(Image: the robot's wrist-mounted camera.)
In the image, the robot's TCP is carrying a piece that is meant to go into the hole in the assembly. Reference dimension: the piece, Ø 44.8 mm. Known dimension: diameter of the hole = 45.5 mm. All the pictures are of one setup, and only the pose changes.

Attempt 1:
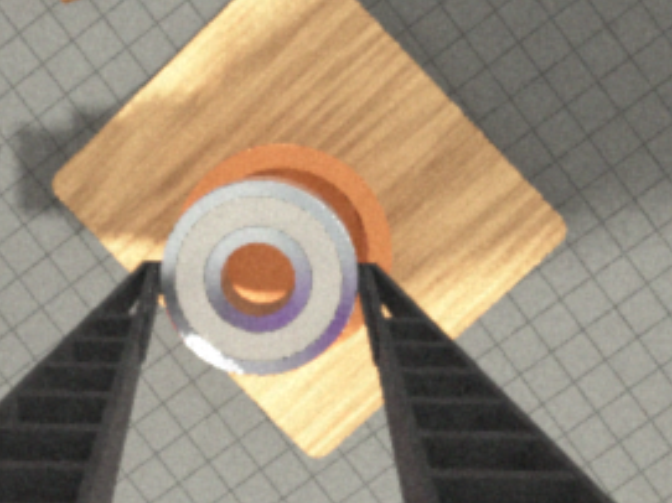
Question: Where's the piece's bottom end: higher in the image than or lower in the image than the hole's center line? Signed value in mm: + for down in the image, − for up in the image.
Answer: 0.8

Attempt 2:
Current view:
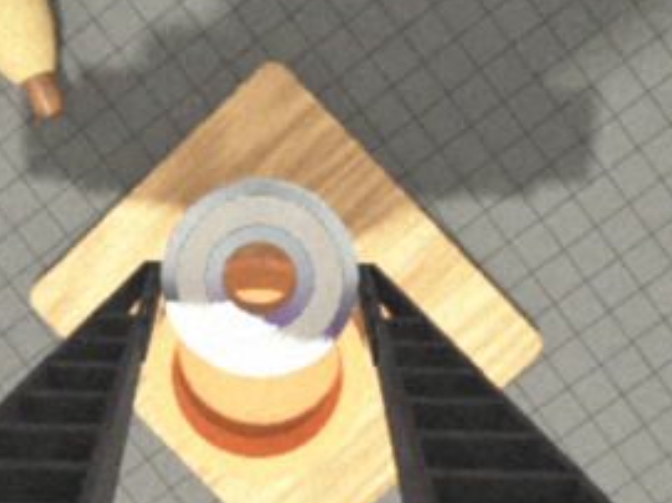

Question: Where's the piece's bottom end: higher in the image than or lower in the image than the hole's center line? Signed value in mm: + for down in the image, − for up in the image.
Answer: -30.9

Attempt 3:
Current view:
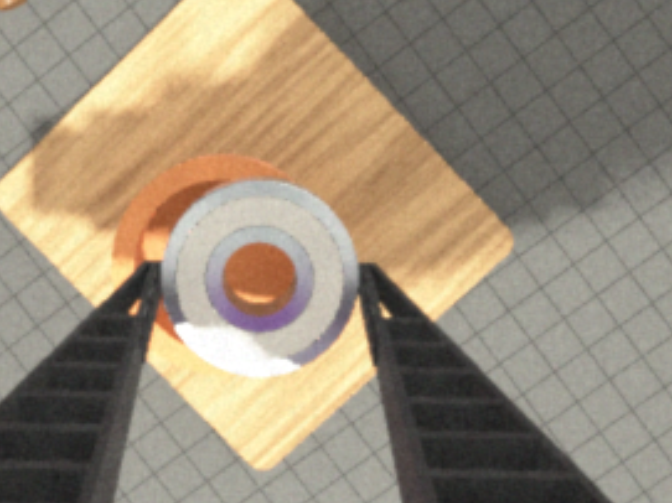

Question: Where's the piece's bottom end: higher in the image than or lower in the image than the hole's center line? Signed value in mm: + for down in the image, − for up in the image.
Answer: -2.4

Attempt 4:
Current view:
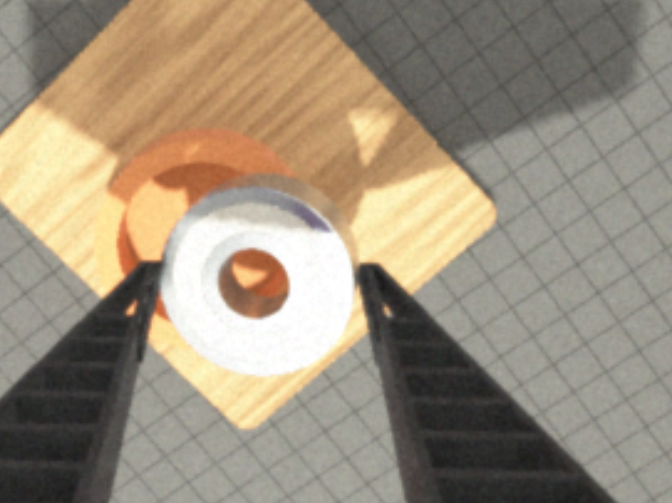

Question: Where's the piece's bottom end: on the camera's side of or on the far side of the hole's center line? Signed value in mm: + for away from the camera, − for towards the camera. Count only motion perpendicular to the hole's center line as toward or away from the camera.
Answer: -2.7

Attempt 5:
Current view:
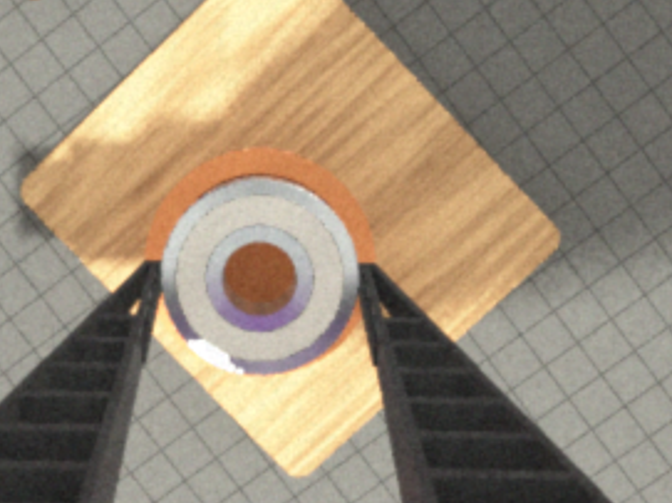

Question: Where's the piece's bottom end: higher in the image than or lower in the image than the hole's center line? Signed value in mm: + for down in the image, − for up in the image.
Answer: 0.0

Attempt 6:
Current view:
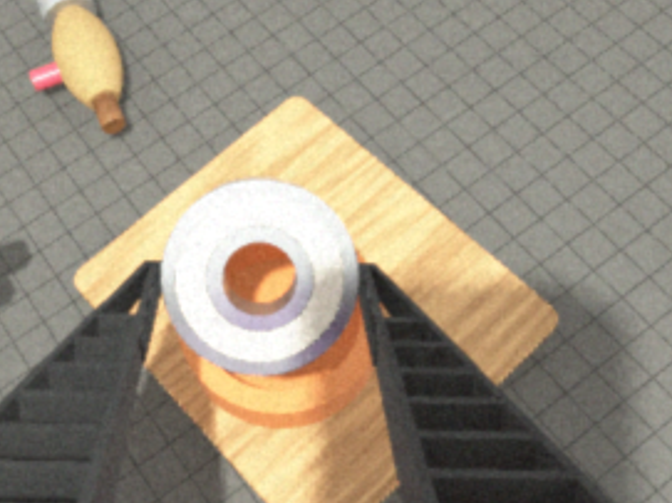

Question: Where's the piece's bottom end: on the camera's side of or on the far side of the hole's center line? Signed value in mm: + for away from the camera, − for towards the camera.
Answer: -1.9

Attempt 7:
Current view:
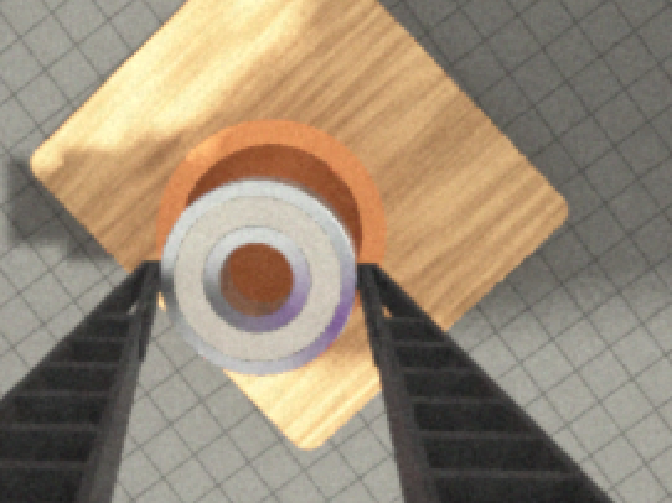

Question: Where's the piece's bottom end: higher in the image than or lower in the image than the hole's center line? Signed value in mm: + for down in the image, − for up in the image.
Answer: 7.1

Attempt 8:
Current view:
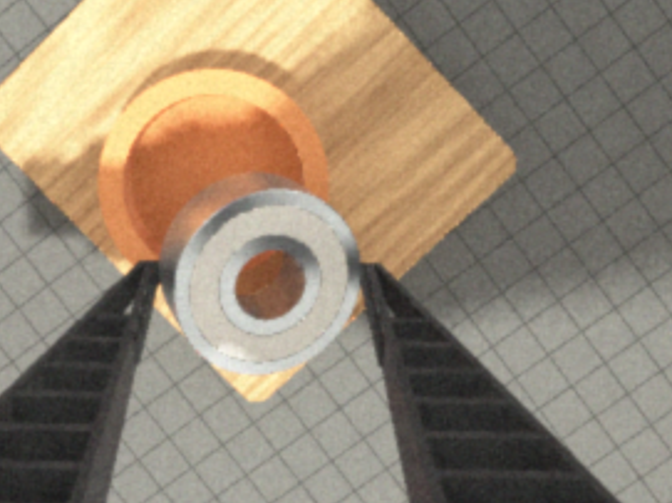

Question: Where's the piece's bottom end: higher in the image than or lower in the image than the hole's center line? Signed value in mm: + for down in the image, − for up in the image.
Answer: 17.7
